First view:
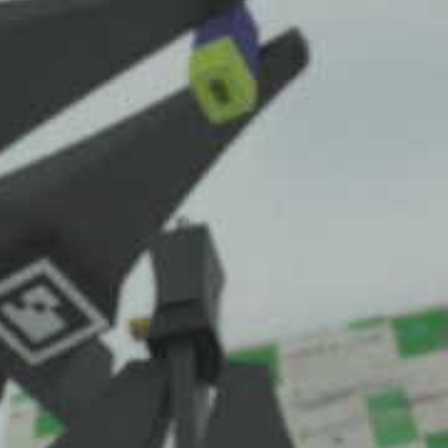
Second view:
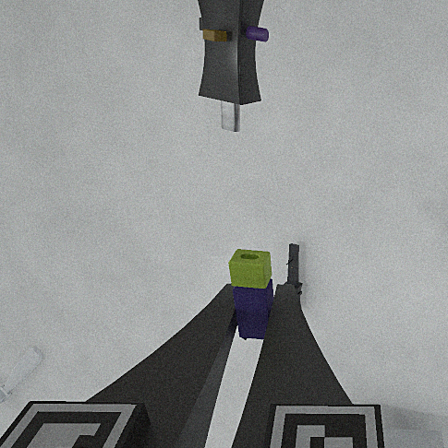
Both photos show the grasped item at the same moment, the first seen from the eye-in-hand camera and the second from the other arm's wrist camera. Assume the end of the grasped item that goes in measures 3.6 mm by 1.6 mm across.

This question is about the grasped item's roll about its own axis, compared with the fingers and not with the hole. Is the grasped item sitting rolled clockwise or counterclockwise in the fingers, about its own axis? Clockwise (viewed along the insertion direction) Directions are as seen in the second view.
Counterclockwise
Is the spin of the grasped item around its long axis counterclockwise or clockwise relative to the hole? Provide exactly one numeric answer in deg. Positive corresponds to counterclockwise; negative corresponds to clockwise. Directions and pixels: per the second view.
-14
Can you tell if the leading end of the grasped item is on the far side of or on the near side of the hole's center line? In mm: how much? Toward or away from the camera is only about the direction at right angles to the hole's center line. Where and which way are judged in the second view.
2.0 mm to the near side
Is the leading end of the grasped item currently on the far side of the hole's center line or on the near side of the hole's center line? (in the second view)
Near side
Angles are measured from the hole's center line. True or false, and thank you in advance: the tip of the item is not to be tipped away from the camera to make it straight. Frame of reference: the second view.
False
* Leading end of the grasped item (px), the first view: x=185, y=226
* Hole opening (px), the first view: x=220, y=93
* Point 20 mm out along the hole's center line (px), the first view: x=208, y=176
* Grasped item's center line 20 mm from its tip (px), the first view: x=189, y=352
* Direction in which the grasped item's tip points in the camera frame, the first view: [-0.17, -0.68, 0.71]
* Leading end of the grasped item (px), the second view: x=230, y=129
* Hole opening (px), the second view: x=249, y=256
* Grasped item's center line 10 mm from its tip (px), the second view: x=230, y=70
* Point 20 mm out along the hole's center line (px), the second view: x=239, y=171
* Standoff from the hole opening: 28.9 mm
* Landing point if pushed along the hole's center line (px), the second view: x=246, y=261
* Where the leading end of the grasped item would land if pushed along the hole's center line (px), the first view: x=205, y=98
